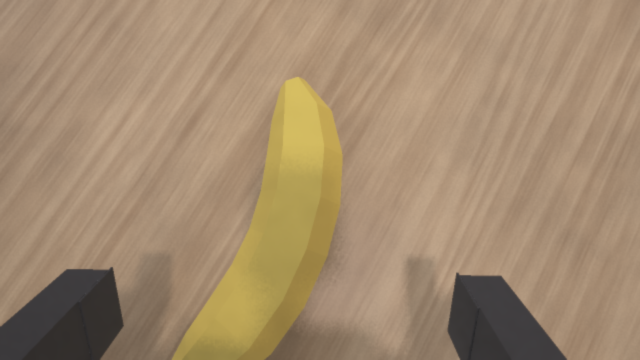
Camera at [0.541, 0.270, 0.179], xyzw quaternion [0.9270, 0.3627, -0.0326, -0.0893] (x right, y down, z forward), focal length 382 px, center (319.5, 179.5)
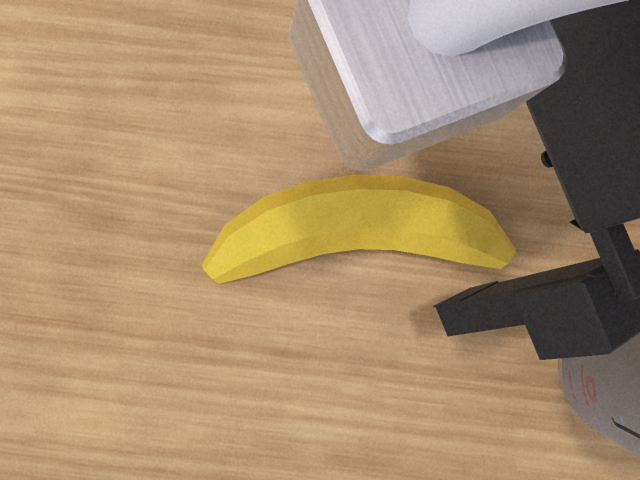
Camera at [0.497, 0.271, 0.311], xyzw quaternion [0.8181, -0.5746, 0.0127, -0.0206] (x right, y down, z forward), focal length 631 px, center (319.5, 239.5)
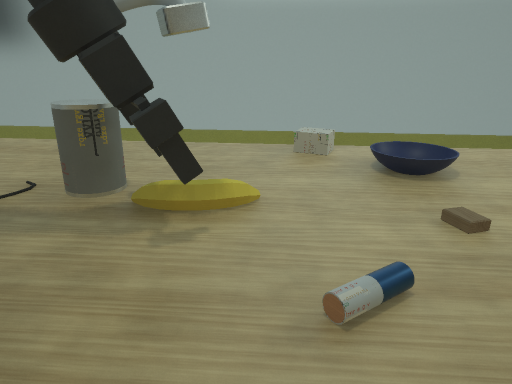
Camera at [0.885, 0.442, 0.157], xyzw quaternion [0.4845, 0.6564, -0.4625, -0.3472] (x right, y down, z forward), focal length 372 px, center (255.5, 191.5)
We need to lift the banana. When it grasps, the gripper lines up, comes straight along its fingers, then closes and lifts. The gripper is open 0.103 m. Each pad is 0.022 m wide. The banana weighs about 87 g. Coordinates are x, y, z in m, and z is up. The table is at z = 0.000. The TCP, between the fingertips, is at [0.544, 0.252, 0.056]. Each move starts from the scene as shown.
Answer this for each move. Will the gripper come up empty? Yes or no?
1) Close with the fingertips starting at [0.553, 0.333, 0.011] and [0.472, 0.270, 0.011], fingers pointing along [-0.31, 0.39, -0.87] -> No
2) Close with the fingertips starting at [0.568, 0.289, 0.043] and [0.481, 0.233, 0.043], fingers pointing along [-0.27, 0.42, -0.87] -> Yes
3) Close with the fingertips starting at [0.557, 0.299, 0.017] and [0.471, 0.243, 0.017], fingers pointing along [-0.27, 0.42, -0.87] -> No
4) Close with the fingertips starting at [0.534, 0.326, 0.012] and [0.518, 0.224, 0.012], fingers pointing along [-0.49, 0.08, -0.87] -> Yes
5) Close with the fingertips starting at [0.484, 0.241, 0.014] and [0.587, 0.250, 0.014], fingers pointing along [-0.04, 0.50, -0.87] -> No
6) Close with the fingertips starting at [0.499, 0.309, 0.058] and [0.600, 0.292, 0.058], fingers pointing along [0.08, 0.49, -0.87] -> Yes
